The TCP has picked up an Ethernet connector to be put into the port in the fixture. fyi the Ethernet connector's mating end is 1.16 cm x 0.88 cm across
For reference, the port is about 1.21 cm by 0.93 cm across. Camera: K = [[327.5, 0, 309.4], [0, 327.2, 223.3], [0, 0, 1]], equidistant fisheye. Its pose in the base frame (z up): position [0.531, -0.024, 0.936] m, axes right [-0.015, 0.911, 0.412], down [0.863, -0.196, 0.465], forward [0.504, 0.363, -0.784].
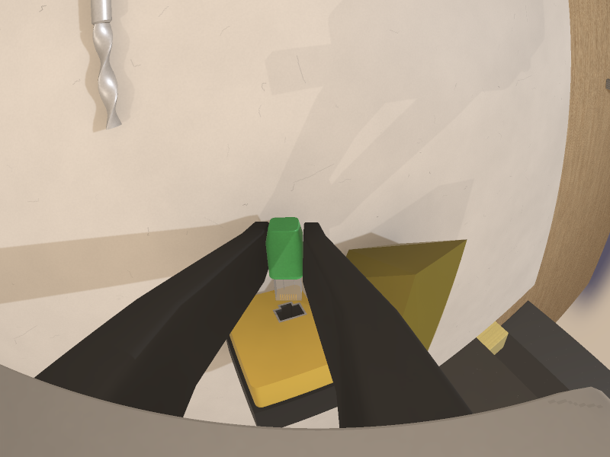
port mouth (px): [289, 312]
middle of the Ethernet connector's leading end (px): [289, 296]
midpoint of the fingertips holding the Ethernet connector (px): [286, 244]
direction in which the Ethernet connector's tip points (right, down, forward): [0.02, 0.88, 0.48]
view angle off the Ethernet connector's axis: 49°
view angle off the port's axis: 44°
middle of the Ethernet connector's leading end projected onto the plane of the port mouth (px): [289, 308]
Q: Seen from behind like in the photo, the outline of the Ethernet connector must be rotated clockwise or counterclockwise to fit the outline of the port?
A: counterclockwise
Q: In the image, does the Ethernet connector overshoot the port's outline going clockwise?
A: Yes.
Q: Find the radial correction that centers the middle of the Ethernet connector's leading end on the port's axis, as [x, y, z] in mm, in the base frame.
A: [0.0, -0.8, 2.5]
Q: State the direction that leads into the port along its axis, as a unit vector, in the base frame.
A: [1.00, 0.00, 0.00]
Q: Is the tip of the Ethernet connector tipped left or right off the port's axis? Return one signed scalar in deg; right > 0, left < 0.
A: 2
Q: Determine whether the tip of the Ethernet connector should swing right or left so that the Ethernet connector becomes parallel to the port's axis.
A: left
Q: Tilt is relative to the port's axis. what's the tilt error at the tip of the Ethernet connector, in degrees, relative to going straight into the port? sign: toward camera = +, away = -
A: +2°
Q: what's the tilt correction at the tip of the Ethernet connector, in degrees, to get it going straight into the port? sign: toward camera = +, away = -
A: -2°
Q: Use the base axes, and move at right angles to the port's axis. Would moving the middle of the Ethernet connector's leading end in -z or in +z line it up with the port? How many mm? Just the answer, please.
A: +z, 2.5 mm
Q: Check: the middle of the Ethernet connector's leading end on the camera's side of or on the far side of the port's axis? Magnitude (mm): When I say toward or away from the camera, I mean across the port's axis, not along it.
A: far side, 2.6 mm
